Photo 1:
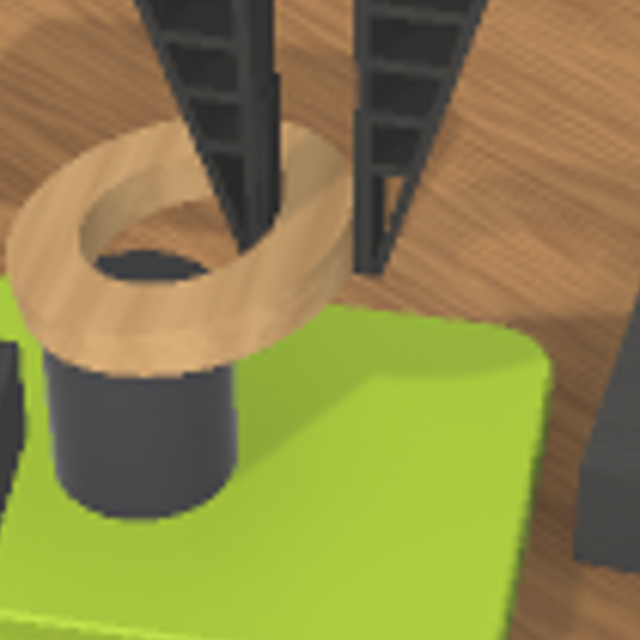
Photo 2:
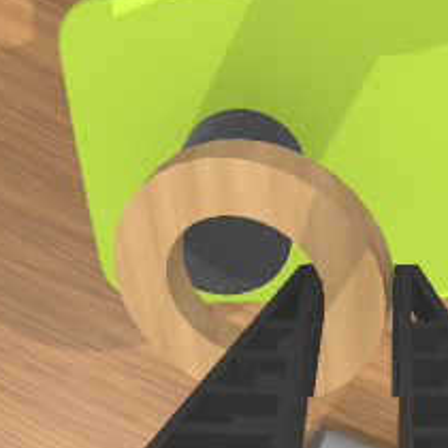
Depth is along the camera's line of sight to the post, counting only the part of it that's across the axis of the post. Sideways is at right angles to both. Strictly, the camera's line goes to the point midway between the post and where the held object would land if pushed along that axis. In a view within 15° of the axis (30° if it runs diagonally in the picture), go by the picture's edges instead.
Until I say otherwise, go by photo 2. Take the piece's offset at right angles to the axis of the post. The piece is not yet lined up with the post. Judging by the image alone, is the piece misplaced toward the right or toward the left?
Toward the right
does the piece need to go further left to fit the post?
yes
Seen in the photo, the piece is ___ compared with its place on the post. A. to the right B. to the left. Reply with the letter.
A
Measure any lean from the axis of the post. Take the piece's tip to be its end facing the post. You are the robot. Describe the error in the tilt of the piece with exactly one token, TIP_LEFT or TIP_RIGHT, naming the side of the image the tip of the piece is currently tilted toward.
TIP_RIGHT
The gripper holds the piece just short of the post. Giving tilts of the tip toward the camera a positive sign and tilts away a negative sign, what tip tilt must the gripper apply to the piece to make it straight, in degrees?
-5°
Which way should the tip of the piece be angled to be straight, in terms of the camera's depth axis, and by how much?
Away from the camera, 5°
